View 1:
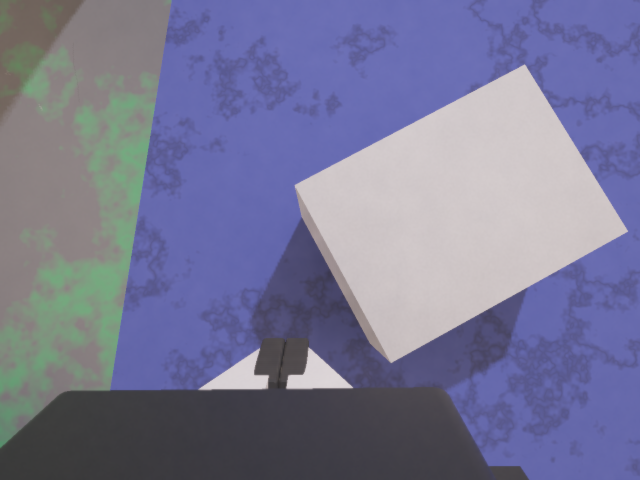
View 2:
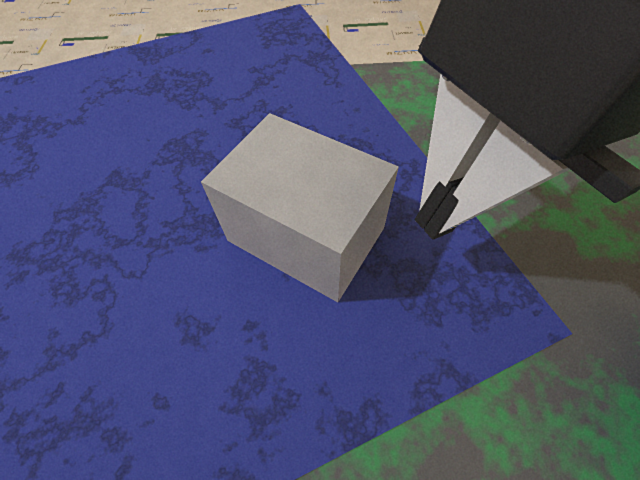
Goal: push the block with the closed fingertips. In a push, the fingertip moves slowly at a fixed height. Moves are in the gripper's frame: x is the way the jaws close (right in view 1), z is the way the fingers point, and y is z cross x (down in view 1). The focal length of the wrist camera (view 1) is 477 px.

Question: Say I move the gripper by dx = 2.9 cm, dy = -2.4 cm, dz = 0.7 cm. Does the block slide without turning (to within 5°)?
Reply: Yes.

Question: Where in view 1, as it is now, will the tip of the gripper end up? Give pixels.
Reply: [382, 275]
